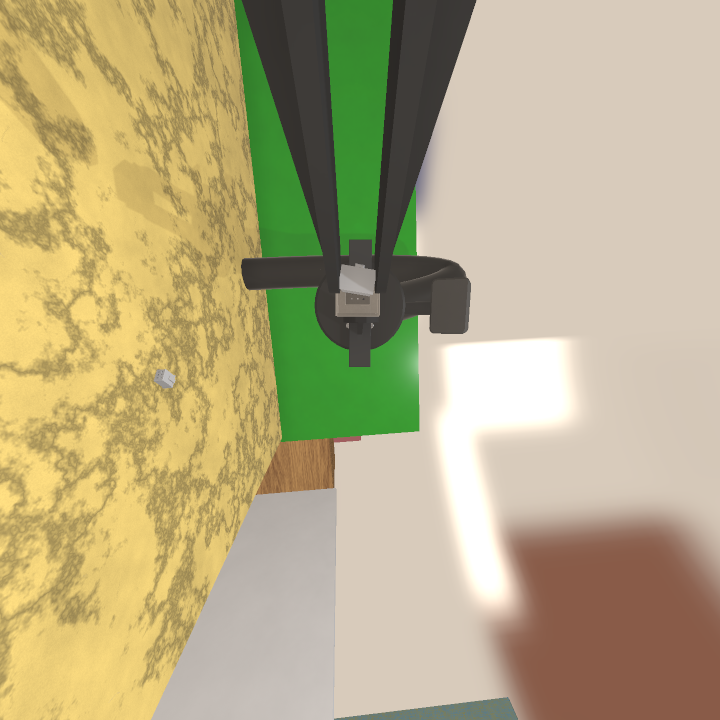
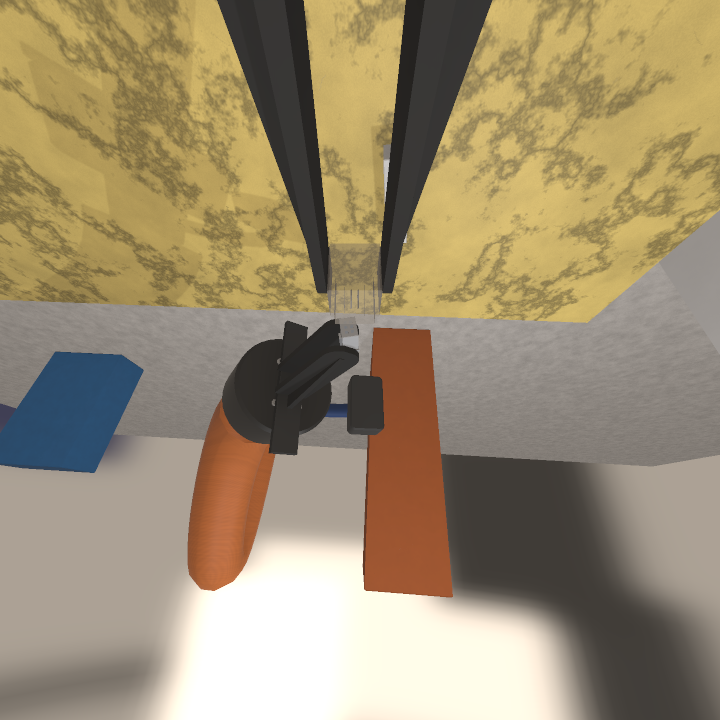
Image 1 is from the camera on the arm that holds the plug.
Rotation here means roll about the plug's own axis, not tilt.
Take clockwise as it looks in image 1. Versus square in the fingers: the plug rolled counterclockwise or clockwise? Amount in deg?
9° clockwise

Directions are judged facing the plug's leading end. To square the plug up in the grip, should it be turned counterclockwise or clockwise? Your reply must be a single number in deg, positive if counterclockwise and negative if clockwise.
-9
